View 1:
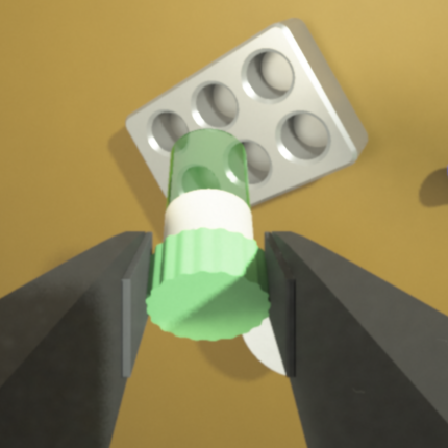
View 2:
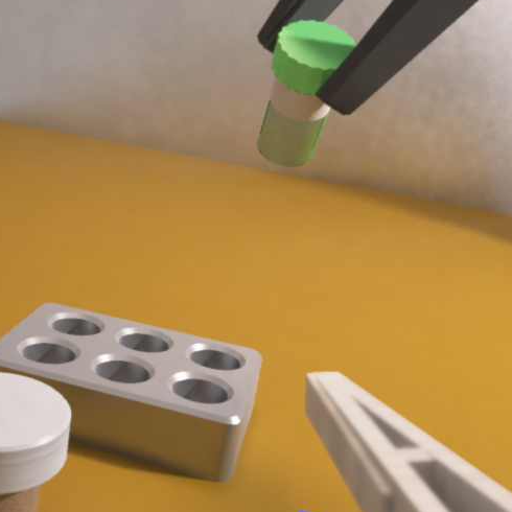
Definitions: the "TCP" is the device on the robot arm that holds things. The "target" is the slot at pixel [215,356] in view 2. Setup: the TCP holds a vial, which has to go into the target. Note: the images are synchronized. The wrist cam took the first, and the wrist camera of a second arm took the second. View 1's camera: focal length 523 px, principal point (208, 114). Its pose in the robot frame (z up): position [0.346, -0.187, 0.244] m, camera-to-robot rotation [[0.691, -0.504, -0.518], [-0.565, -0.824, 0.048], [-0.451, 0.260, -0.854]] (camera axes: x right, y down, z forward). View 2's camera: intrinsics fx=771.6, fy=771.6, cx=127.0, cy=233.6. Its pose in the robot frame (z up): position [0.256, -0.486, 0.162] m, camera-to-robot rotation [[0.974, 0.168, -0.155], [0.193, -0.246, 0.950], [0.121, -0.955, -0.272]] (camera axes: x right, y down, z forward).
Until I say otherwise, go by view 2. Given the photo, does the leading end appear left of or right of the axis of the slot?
right
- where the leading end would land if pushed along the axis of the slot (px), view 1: (305, 84)
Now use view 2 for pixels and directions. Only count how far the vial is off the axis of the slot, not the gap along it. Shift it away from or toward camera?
Away
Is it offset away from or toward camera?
Toward
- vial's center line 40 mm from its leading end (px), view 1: (208, 277)
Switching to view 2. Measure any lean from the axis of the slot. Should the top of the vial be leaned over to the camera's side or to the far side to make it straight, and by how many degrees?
To the far side, 34 degrees.
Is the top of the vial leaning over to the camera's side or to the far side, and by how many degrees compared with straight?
To the camera's side, 34 degrees.
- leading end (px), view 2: (284, 148)
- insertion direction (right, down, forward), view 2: [-0.12, 0.95, 0.27]
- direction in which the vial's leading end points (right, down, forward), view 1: [0.00, -0.62, 0.78]
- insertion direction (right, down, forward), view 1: [0.45, -0.26, 0.85]
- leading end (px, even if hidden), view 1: (208, 155)
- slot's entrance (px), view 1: (267, 76)
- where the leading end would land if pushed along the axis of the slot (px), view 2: (243, 374)
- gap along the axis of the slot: 94.4 mm
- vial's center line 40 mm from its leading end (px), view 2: (312, 62)
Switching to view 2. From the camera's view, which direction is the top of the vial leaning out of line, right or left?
Right
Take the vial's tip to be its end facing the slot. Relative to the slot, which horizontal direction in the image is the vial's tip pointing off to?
Left
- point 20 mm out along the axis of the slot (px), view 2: (222, 313)
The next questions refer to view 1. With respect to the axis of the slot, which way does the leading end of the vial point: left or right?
left
